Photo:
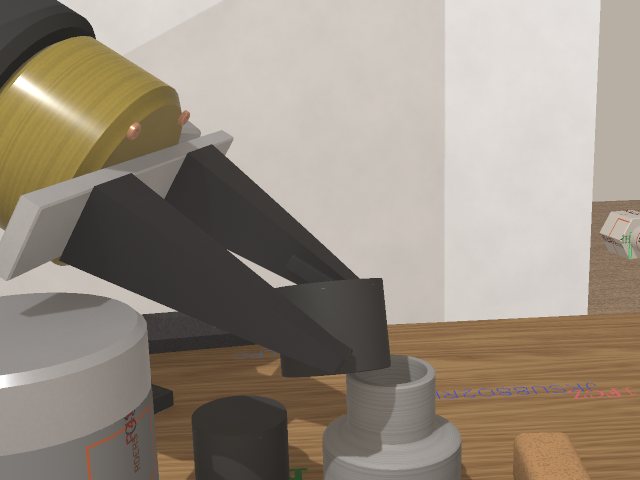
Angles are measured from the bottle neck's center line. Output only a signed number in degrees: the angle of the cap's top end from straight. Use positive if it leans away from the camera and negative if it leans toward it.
18

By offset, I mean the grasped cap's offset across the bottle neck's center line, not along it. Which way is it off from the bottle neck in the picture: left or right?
Left

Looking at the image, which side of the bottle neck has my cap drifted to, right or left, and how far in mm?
Left, 16.0 mm

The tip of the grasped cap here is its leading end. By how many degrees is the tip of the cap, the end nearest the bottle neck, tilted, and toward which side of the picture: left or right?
4° to the right

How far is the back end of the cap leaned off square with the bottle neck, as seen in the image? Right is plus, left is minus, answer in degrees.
-4°

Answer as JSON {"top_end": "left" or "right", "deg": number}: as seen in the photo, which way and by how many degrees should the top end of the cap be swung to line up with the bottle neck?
{"top_end": "right", "deg": 4}

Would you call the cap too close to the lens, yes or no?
Yes

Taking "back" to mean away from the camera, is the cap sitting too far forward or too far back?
too far forward
